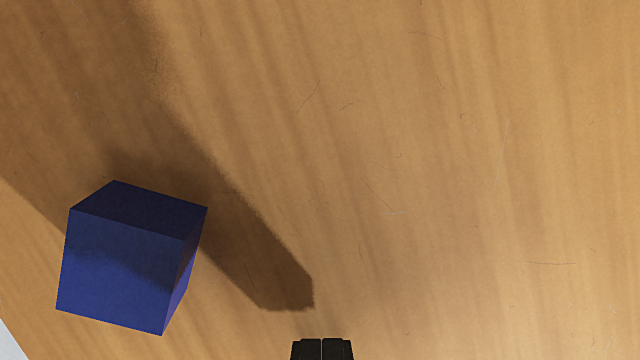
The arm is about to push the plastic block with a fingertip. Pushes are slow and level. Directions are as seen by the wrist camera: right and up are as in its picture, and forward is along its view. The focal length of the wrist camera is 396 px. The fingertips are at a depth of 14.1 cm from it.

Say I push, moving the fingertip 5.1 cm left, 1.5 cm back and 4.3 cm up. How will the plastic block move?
It slides, and turns counterclockwise by about 20° (seen from above).

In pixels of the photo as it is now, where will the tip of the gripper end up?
(162, 239)

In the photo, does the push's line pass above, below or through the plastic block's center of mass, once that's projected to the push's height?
Above it

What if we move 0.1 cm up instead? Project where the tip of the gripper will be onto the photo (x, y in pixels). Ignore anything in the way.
(321, 351)
